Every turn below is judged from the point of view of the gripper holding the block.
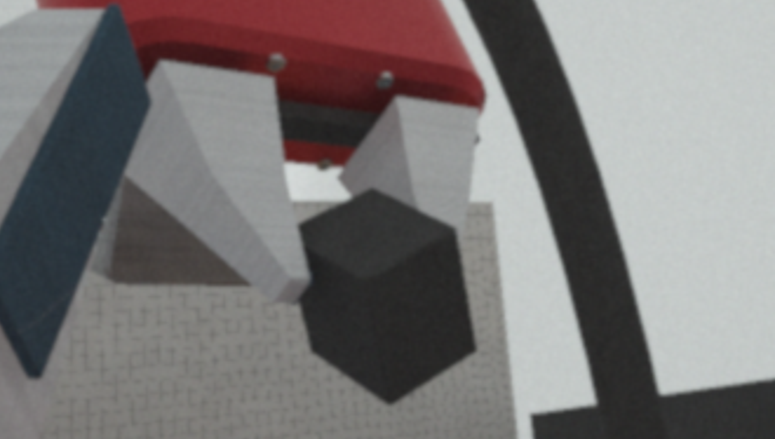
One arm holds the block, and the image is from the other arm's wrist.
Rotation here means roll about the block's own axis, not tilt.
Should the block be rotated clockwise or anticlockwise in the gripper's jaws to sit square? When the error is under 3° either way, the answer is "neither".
anticlockwise
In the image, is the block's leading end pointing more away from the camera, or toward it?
toward
